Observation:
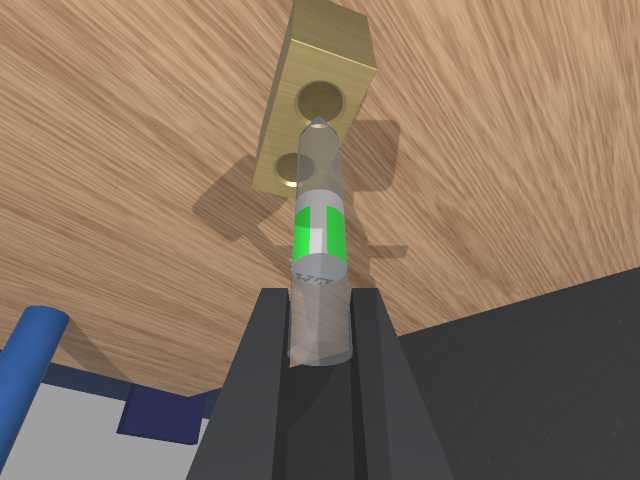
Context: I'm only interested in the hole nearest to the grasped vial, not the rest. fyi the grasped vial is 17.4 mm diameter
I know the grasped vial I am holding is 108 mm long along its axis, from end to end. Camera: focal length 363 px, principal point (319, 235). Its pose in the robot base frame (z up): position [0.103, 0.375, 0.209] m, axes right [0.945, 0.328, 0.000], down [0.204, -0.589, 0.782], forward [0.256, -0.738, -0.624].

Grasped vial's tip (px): (318, 120)
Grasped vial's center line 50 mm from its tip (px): (319, 199)
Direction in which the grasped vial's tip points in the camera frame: [0.00, -0.77, 0.63]
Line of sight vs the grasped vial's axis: 33 degrees
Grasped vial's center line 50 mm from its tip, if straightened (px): (318, 200)
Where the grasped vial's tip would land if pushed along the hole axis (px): (318, 110)

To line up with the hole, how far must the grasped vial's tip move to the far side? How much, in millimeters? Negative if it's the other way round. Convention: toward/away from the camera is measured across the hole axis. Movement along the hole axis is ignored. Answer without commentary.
-2.4

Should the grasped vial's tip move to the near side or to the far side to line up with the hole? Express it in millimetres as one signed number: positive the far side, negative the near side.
-2.4

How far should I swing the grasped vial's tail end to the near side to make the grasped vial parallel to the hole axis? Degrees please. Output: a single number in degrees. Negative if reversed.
-1

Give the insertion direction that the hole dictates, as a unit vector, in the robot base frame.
[0.00, 0.00, -1.00]

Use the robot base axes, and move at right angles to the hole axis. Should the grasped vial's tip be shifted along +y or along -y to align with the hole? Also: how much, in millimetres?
+y, 2.5 mm

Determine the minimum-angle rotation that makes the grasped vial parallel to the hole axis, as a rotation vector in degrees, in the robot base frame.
[1, 0, 0]
